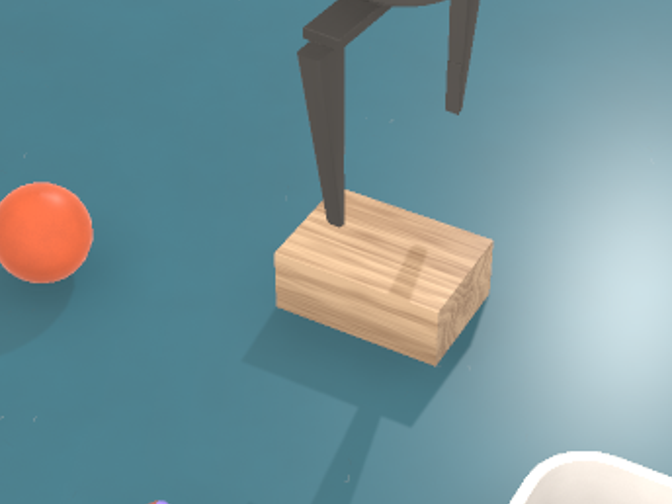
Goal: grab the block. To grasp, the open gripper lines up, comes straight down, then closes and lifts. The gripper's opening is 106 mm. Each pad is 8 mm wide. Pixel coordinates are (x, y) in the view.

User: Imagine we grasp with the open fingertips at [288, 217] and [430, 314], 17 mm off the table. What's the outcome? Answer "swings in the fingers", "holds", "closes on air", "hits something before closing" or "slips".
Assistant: hits something before closing
